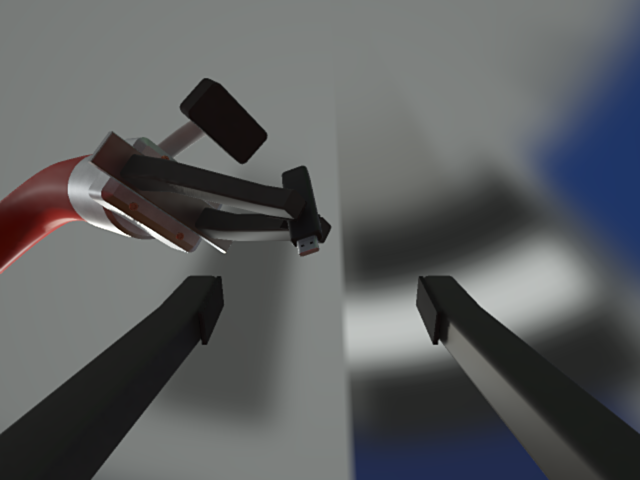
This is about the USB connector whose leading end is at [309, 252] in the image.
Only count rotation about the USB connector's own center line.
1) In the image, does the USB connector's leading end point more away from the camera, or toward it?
toward

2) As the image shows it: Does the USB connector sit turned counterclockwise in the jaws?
no
